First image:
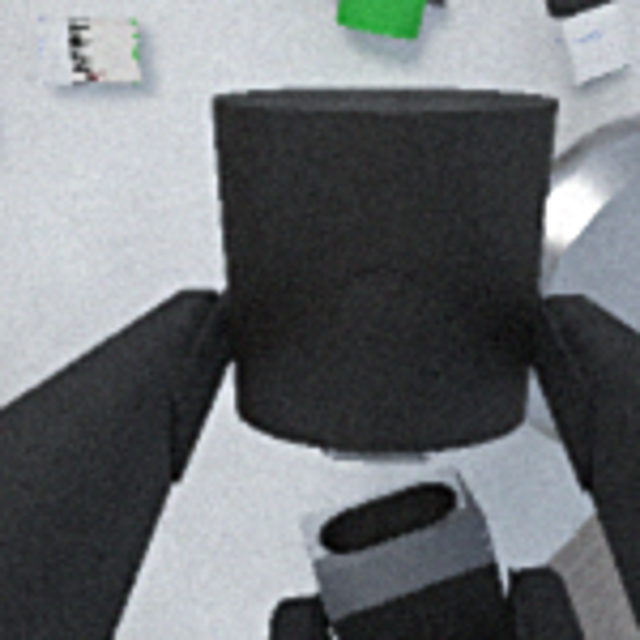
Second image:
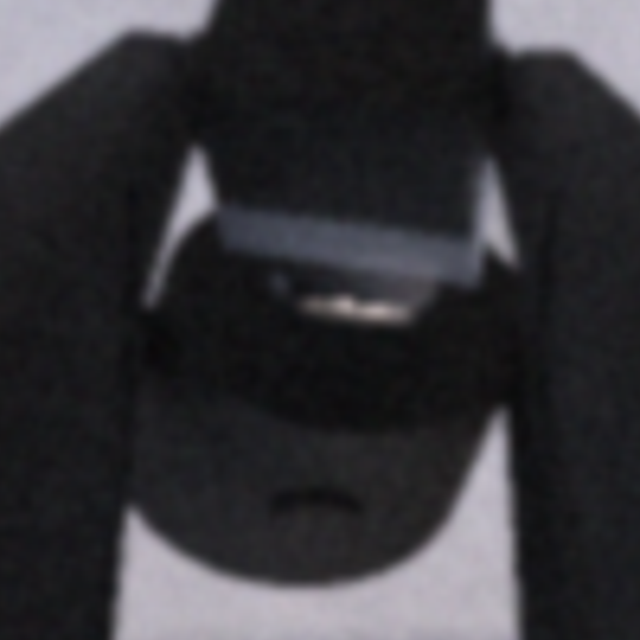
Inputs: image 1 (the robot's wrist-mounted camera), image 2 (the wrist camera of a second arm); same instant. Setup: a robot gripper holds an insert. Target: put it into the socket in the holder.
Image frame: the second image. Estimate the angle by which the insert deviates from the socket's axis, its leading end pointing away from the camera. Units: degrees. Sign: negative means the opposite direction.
-6

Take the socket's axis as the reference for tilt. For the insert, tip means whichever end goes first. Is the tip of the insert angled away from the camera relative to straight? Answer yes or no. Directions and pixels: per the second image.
no

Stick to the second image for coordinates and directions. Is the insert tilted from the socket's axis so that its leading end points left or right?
right

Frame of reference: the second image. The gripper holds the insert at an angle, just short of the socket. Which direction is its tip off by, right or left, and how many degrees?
Right, 15 degrees

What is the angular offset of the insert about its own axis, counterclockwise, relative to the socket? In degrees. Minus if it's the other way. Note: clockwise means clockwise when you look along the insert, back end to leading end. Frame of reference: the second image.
-13
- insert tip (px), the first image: (379, 449)
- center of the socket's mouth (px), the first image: (388, 516)
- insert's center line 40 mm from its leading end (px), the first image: (382, 151)
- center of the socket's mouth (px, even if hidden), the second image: (365, 200)
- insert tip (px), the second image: (358, 271)
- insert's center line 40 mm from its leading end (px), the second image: (298, 431)
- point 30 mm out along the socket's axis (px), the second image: (389, 359)
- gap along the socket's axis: 10.6 mm
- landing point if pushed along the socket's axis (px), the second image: (347, 210)
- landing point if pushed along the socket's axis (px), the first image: (400, 518)

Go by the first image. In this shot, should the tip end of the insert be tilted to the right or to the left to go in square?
It should be tilted to the right.

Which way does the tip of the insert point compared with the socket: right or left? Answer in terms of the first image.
Left
